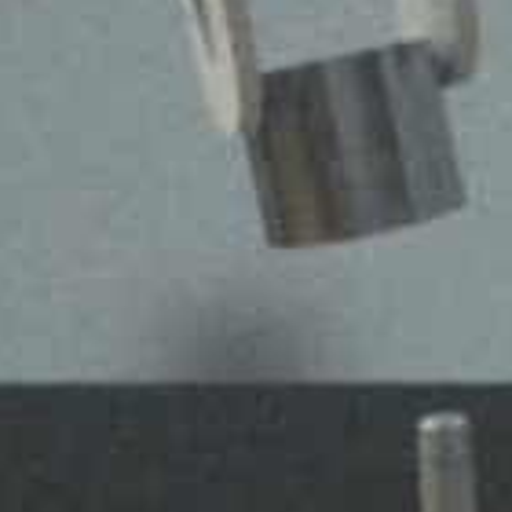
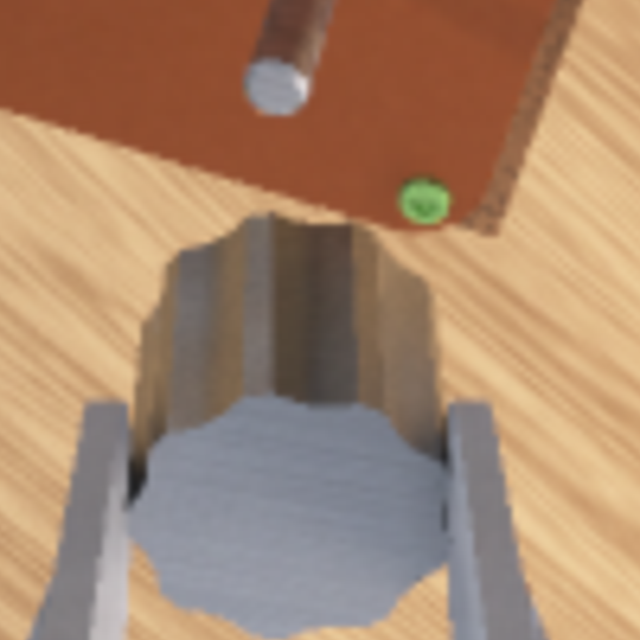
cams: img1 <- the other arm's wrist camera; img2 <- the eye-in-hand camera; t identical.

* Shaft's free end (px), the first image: (443, 417)
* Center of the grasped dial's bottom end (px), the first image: (370, 224)
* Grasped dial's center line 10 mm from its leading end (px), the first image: (349, 133)
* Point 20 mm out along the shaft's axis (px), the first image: (433, 223)
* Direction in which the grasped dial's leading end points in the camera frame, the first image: [0.22, 0.98, 0.02]
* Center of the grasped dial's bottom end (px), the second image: (290, 328)
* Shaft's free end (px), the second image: (274, 92)
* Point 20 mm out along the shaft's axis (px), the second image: (223, 255)
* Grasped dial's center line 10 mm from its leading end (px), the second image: (291, 429)
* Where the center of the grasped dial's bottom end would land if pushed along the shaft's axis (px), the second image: (334, 159)
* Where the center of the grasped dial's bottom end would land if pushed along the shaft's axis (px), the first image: (379, 415)
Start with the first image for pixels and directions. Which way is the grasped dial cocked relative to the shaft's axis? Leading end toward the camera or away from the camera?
Away
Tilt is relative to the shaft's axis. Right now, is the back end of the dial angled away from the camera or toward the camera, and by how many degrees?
Toward the camera, 4 degrees
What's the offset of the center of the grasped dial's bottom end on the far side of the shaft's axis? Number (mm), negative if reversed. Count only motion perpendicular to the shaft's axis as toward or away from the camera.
+4
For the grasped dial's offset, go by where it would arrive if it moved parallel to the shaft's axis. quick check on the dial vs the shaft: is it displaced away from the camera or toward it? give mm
away from the camera, 4 mm
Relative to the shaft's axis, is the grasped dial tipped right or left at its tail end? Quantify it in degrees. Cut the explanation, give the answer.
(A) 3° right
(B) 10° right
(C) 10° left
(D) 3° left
C
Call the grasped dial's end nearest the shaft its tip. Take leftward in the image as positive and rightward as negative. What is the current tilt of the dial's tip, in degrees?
-10°
